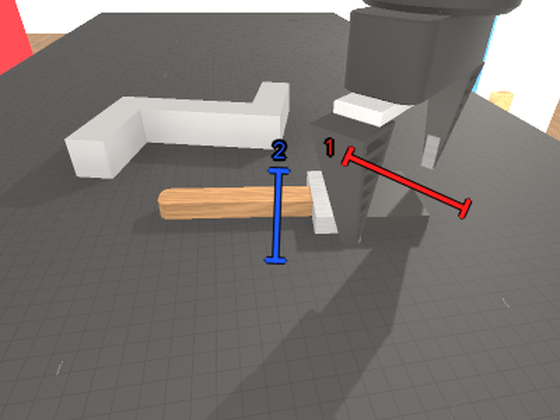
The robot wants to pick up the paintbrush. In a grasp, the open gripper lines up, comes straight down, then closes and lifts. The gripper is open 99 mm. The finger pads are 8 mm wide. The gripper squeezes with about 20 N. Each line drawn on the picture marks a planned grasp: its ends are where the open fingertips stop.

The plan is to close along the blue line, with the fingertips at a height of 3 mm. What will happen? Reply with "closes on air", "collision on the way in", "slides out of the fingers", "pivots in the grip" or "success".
success
